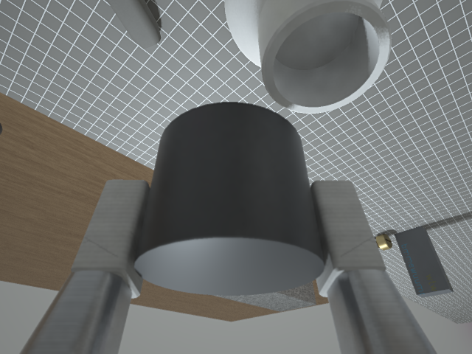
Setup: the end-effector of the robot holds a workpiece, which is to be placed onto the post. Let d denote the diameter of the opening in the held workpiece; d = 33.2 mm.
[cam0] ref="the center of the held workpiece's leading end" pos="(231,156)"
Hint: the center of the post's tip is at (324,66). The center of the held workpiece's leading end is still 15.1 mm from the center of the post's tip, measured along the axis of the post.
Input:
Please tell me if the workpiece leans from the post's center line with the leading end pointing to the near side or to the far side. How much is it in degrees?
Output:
Near side, 1°
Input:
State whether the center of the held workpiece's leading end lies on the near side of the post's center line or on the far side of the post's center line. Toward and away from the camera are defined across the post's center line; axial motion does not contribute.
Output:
Far side
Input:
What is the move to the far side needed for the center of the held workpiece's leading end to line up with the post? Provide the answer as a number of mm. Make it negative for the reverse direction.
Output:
-11.3
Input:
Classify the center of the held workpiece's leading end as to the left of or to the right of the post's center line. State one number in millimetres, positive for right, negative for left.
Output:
-26.9
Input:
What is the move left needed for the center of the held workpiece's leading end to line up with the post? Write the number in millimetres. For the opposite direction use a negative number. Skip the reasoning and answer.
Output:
-26.9
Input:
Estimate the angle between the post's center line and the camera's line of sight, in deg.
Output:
36°
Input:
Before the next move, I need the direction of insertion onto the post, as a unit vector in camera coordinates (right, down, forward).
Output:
[-0.01, -0.80, 0.60]
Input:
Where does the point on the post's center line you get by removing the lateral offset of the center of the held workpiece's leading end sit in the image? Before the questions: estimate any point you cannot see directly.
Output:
(337,105)
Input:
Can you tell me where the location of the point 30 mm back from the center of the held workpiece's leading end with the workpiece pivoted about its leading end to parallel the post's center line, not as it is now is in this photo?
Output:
(230,267)
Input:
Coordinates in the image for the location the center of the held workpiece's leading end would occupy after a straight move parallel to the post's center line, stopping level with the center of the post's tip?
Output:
(231,118)
